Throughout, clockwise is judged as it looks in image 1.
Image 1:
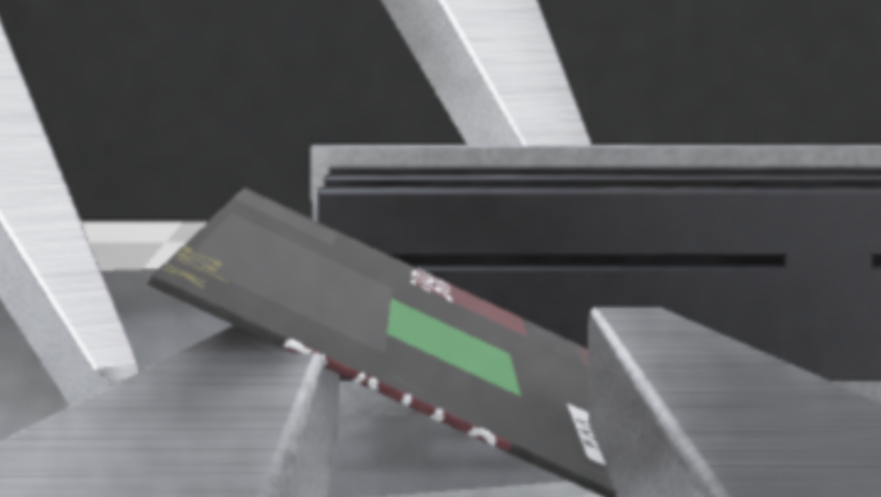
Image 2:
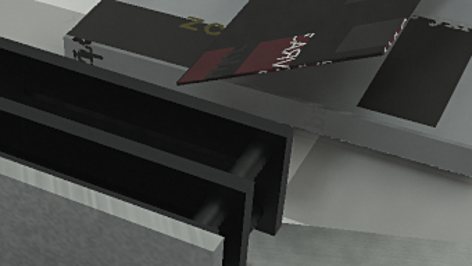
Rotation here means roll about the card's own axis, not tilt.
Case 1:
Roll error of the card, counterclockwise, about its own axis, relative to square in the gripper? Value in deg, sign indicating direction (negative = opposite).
-25

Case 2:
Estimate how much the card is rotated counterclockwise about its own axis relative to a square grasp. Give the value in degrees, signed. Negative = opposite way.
-25
